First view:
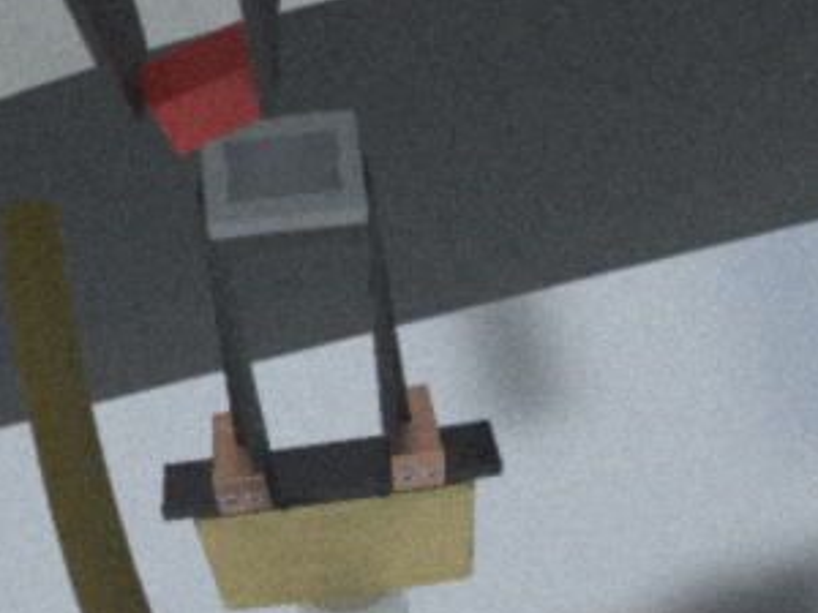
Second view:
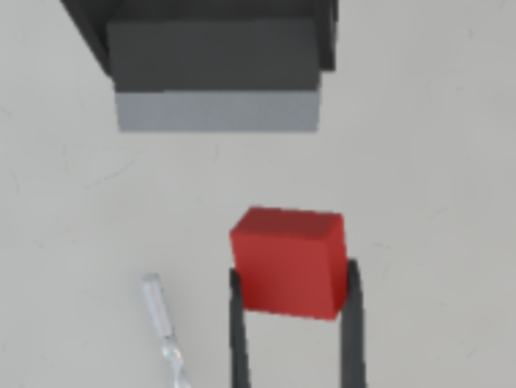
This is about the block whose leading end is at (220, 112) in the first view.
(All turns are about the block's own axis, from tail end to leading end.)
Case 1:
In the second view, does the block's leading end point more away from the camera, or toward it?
Toward

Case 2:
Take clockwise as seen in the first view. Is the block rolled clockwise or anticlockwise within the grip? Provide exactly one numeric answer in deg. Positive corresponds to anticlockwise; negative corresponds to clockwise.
+26
